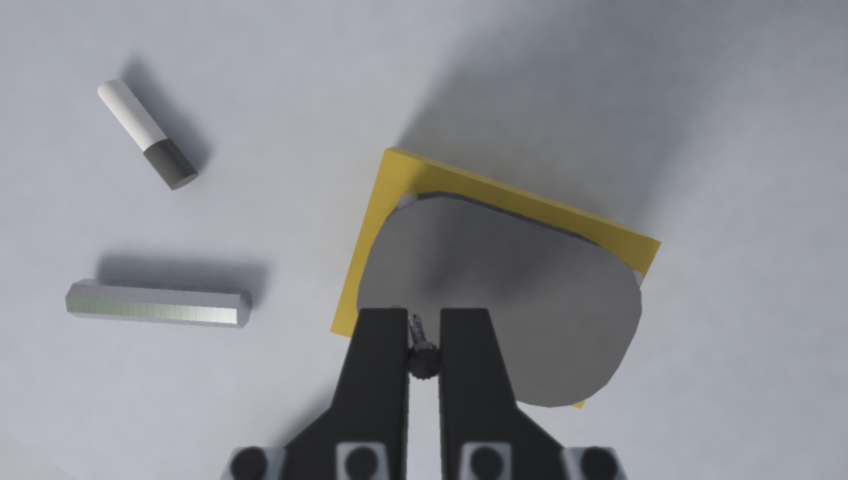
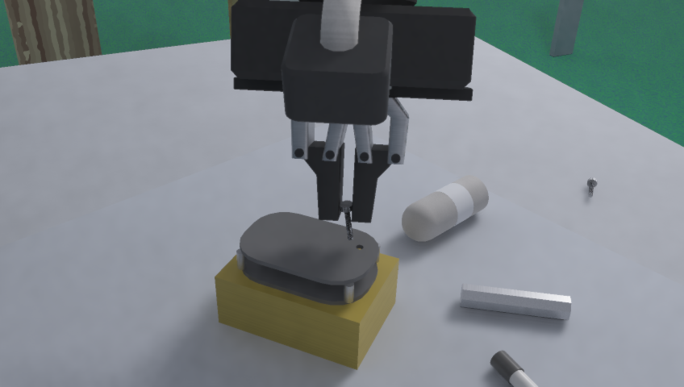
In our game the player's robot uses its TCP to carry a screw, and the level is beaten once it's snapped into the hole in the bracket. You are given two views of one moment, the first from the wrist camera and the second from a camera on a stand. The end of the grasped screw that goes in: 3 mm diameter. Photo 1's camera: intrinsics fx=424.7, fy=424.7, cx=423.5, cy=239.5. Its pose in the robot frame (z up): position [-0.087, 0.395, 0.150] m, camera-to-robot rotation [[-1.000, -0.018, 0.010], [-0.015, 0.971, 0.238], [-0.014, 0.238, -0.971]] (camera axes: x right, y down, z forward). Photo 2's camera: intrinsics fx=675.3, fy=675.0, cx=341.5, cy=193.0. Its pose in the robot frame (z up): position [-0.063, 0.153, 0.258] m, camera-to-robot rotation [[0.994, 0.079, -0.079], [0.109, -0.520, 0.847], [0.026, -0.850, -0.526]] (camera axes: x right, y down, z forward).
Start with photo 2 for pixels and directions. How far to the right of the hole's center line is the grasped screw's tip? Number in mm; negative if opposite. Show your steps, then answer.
Tip at (350, 238), hole at (359, 247)
Gap along the axis ≈ 5.0 mm
Pushed straight in, it lands at (350, 246)
Its miss has a component of 9.4 px to the left
Scale that way ≈ 1.9 px/mm
Offset = 9.4 / 1.9 = 4.9 mm
Answer: -4.9
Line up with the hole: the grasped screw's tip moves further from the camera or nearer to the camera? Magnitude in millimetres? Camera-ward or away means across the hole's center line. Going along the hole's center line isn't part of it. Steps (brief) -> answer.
Photo 2: tip at (350, 238), hole at (359, 247)
Photo 1: tip at (414, 319), hole at (395, 311)
Let g be the gap along the axis, d the offset away from photo 2's camera, and s the offset to the right in photo 2
s ≈ -4.9 mm
In photo 2 it looks 4.1 mm out along the axis: 0.81 g + 0.59 d + 0.01 s = 4.1
In photo 1 it looks 1.0 mm out along the axis: 0.4 g + 0.89 d + 0.22 s = 1.0
Solving: g = 5.1 mm, d = 0.0 mm
Answer: 0.0 mm
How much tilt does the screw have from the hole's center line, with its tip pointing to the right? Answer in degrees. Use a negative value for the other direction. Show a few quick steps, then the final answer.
Tip at (350, 238)
20 mm back along its center line: (346, 206)
If it were straight, that would be at (351, 206)
The difference has a component of 5.5 px to the left
At about 1.98 px/mm, that's 5.5 / 1.98 = 2.8 mm
Its tail end leans asin(2.8 / 20) = 8° that way, so its tip points to the right
Answer: 8
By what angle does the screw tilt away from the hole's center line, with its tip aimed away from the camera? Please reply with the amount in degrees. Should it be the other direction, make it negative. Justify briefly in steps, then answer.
If it were straight, the screw would be seen about 54° from end-on
It's seen about 55° from end-on
Its tail end leans 55 - 54 = 1° further from the camera, so its tip points nearer to the camera
Answer: -1
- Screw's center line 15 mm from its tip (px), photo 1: (421, 348)
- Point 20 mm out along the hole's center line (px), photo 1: (388, 349)
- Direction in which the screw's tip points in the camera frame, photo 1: [-0.13, -0.24, 0.96]
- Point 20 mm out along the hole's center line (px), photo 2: (361, 215)
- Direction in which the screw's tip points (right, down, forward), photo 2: [0.11, 0.85, 0.51]
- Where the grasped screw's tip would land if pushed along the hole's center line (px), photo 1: (414, 311)
